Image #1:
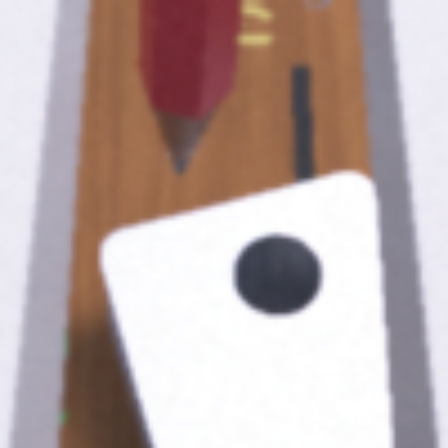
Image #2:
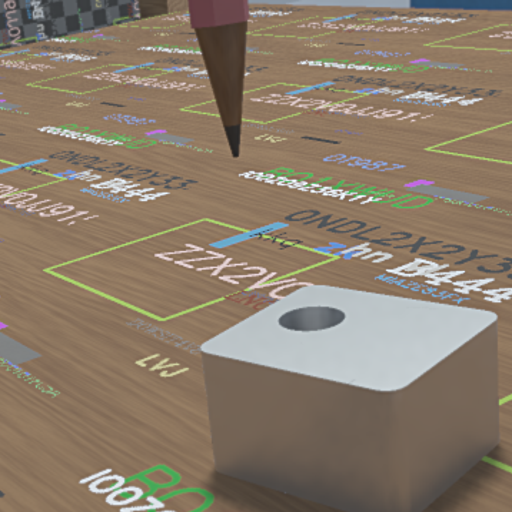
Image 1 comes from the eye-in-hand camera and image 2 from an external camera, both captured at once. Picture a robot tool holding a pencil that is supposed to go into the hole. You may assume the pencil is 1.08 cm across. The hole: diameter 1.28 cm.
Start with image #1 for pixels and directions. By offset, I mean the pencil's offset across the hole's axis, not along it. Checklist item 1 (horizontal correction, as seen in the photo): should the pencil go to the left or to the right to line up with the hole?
Right
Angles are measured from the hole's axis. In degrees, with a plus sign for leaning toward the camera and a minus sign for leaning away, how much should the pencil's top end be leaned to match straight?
+4°
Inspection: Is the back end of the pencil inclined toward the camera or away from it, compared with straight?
The back end is inclined 4° away from the camera.
